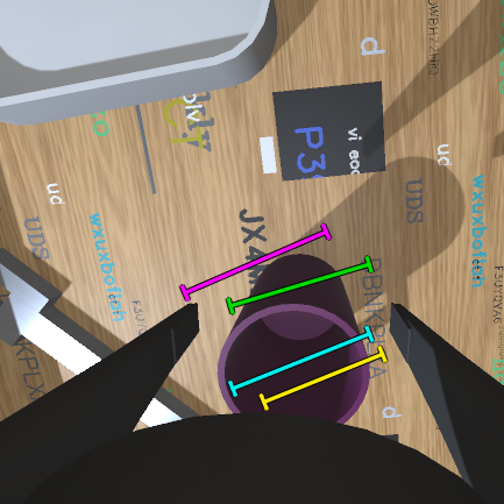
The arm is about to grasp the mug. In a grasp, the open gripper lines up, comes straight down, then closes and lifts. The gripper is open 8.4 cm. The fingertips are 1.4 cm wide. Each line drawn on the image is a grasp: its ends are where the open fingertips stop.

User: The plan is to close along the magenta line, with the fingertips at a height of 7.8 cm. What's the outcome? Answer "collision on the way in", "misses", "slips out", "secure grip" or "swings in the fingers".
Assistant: misses
